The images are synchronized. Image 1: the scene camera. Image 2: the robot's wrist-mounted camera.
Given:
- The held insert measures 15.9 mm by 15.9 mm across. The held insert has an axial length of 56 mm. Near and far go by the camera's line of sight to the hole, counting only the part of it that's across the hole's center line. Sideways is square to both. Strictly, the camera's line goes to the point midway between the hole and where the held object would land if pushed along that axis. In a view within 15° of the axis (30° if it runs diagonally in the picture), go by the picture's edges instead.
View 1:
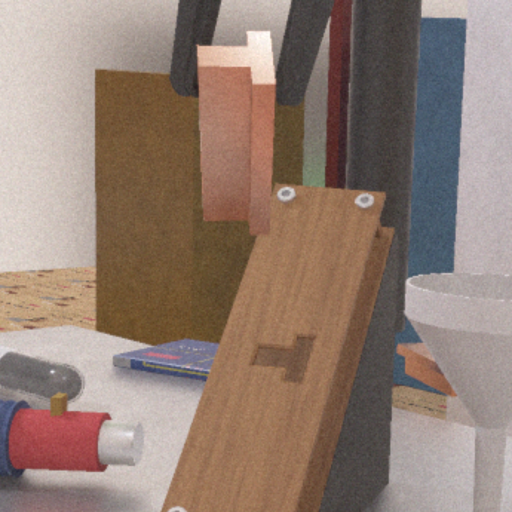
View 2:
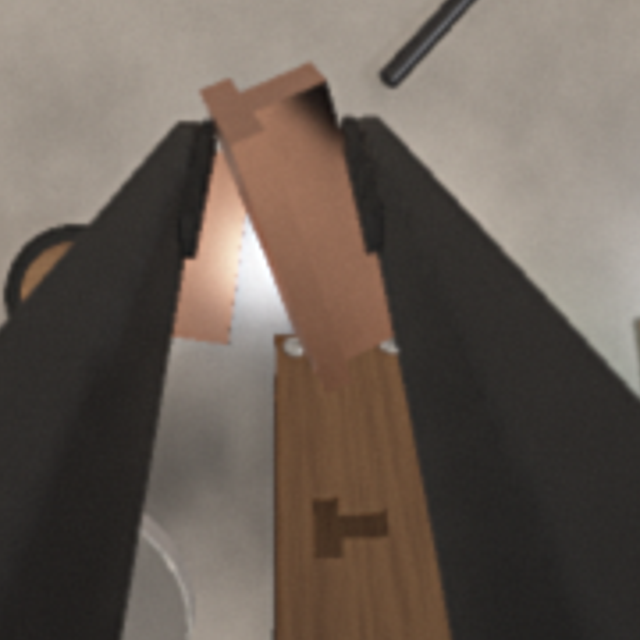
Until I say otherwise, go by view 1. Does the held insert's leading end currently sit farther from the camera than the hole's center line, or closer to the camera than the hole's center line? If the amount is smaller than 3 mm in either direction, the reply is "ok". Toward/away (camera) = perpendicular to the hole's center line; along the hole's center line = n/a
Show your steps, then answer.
View 1: leading end at (235, 211), hole at (281, 356)
View 2: leading end at (350, 343), hole at (349, 524)
Let g be the gap along the axis, d the offset away from view 1's camera, and s the offset to the right in view 1
s ≈ 3.9 mm
In view 1 it looks 39.5 mm out along the axis: 0.59 g + 0.81 d - 0.01 s = 39.5
In view 2 it looks 32.1 mm out along the axis: 0.48 g - 0.64 d - 0.61 s = 32.1
Solving: g = 69.5 mm, d = -1.8 mm
Answer: ok

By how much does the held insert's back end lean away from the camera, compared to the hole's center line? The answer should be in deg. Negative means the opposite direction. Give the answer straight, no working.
-8

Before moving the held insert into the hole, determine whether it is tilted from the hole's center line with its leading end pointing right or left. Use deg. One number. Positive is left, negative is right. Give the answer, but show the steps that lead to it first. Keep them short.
Leading end at (235, 211)
50 mm back along its center line: (235, 74)
If it were straight, that would be at (176, 67)
The difference has a component of 51.8 px right
At about 4.54 px/mm, that's 51.8 / 4.54 = 11.4 mm
Its back end leans asin(11.4 / 50) = 13° that way, so its leading end points left
Answer: 13

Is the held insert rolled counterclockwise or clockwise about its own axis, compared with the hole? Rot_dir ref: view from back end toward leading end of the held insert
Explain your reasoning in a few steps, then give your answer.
Across its leading end, its midline runs from (203, 211) to (267, 210)
Matched to the hole, that would run from (204, 203) to (266, 218)
So it's rolled about 19° counterclockwise
Answer: Counterclockwise

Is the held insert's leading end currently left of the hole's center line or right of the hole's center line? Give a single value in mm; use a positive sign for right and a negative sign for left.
3.9

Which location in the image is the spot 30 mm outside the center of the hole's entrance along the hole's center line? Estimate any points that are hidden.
(256, 299)

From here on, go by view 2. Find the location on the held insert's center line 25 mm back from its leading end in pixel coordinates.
(318, 248)

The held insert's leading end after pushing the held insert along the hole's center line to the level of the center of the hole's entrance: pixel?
(331, 525)

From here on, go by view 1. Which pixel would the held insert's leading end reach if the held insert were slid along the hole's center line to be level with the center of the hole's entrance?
(295, 356)
